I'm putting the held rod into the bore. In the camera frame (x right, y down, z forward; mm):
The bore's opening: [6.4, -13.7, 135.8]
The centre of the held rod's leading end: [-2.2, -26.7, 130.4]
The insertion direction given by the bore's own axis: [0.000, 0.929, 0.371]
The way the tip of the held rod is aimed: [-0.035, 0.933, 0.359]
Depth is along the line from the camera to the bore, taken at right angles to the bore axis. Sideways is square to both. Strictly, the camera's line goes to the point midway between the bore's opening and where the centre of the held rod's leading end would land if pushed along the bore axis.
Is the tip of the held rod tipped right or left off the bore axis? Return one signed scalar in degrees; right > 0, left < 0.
-2.0
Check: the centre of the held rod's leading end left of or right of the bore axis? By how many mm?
Left, 9 mm
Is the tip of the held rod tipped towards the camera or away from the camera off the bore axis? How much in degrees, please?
Towards, 0.8 deg
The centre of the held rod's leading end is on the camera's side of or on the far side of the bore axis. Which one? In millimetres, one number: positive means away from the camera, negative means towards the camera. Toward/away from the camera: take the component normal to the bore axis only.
0
